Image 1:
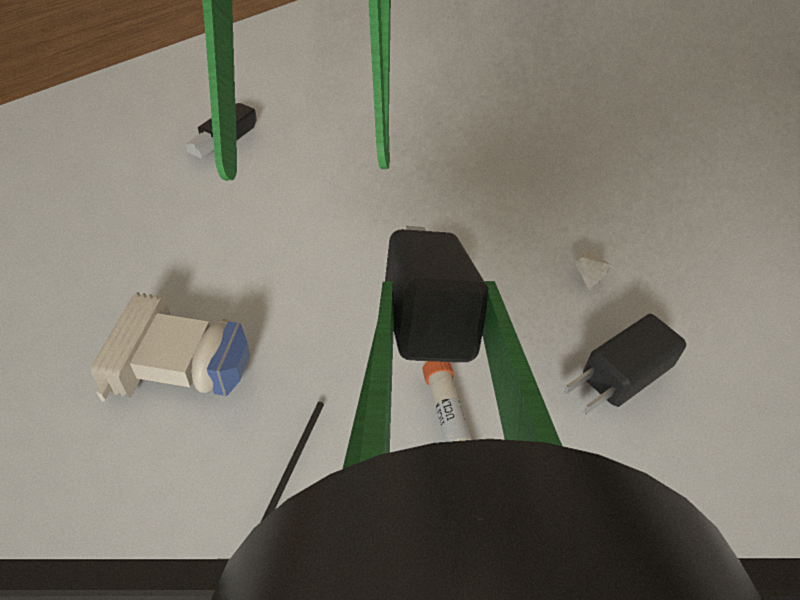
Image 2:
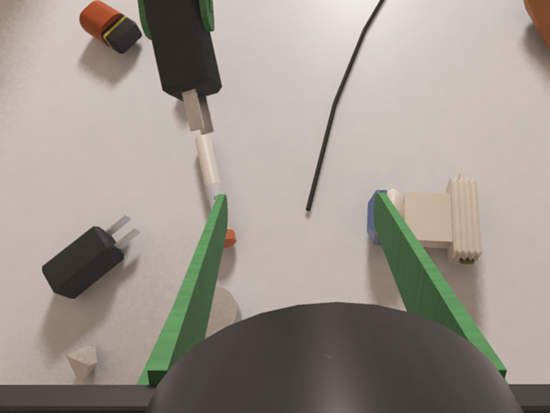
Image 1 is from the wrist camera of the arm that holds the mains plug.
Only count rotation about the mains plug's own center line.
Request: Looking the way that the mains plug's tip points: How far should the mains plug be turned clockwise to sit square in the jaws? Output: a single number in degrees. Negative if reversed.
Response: -6.9
